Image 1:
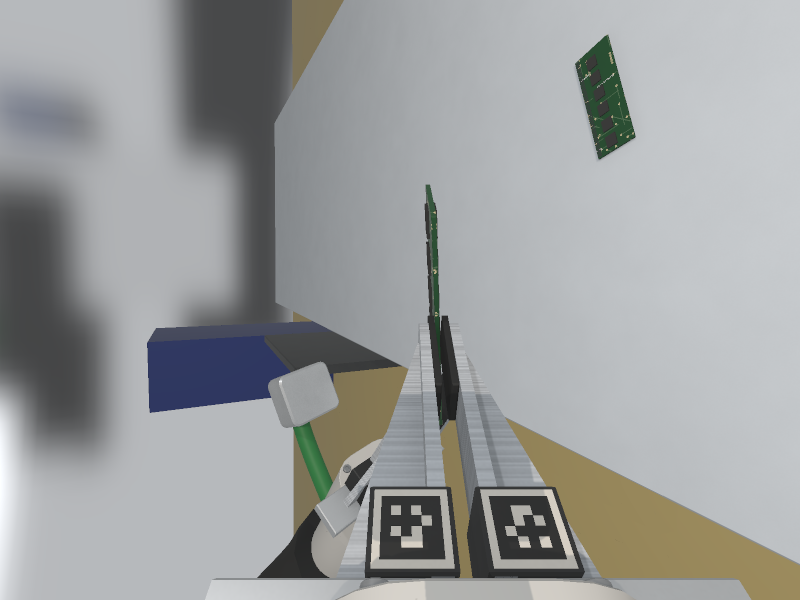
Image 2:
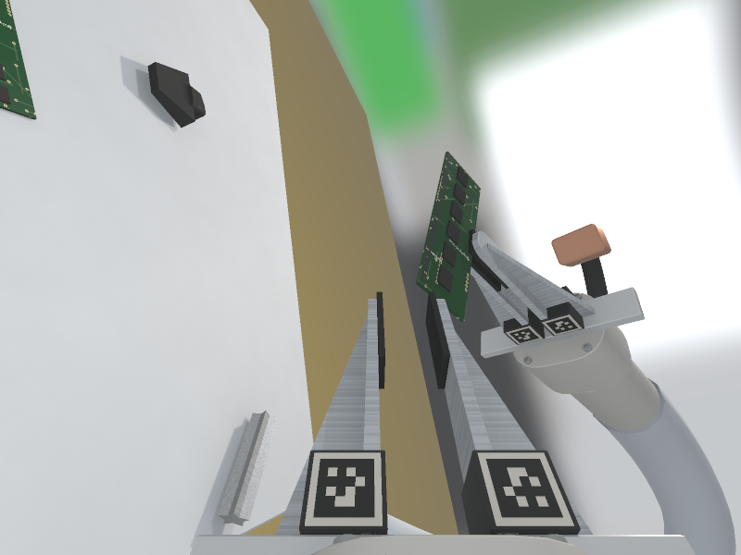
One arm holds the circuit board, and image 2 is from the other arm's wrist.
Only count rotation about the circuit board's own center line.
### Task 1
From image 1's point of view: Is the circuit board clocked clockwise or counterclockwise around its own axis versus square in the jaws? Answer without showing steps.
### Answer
Counterclockwise
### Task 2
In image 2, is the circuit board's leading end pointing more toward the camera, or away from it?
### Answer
Toward
